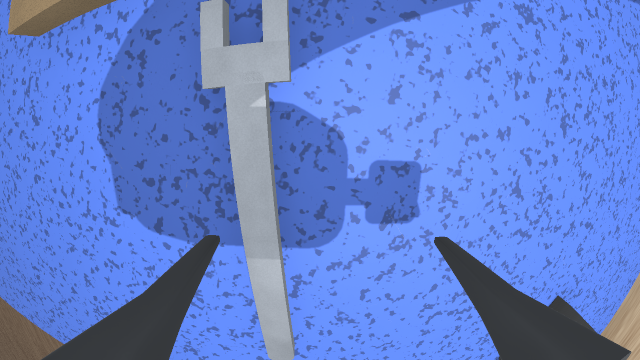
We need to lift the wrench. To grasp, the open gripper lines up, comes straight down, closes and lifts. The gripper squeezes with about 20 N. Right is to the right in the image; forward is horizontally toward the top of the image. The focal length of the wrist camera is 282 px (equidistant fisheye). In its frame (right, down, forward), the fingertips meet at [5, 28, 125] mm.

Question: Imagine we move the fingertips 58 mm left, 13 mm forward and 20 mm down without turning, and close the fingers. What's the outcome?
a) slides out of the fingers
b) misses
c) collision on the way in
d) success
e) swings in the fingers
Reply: d

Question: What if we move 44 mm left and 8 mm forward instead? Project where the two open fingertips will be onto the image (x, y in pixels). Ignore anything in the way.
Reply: [139, 220] and [346, 229]

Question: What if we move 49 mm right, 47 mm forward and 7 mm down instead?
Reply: [325, 132] and [519, 145]

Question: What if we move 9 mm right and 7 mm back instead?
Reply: [239, 252] and [447, 251]

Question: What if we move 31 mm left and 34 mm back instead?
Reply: [177, 289] and [366, 298]
